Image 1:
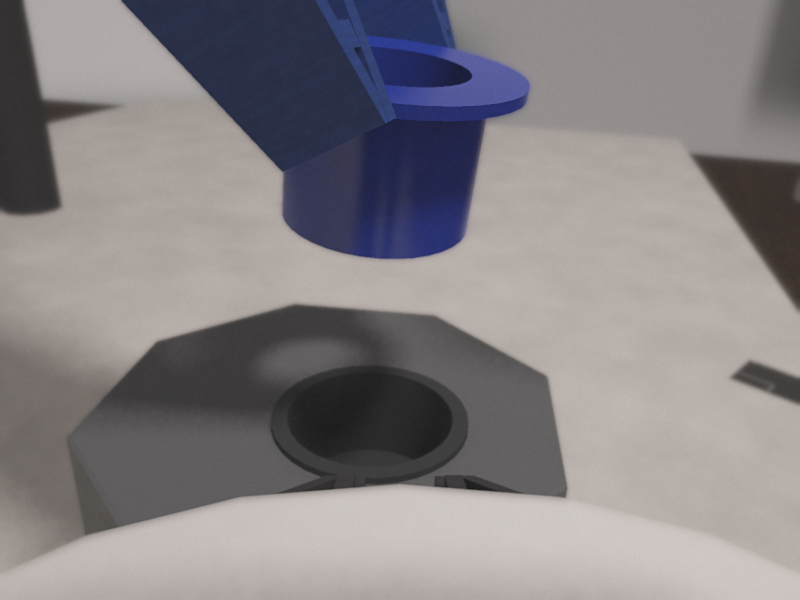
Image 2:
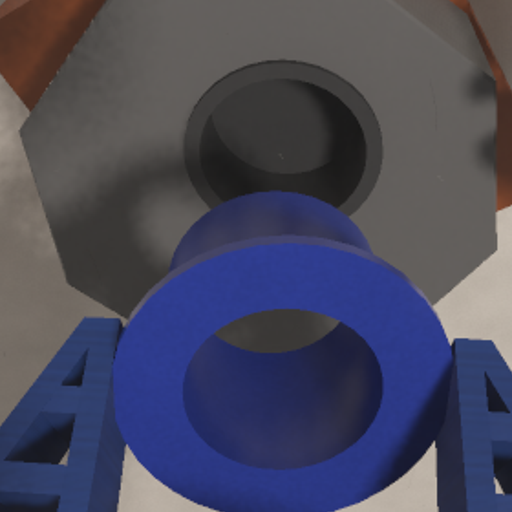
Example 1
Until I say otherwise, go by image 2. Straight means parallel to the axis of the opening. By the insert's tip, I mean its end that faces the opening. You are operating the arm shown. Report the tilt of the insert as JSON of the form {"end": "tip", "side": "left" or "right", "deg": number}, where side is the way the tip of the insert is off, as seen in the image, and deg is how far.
{"end": "tip", "side": "left", "deg": 5}

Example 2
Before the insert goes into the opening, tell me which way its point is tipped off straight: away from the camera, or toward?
Away

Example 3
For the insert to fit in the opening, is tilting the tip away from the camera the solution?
No
